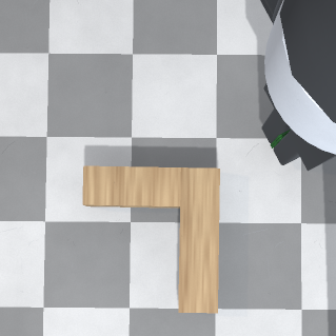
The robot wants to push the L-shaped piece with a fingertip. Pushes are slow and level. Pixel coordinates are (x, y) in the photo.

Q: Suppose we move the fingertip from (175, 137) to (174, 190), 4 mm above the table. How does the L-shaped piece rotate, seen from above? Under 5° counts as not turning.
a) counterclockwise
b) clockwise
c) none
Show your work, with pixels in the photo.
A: In the photo, it goes mostly down.
The center of mass is at (172, 218).
The push's line passes through the center of mass.
Pushing down, through the center of mass, slides it with almost no turn.
Answer: c
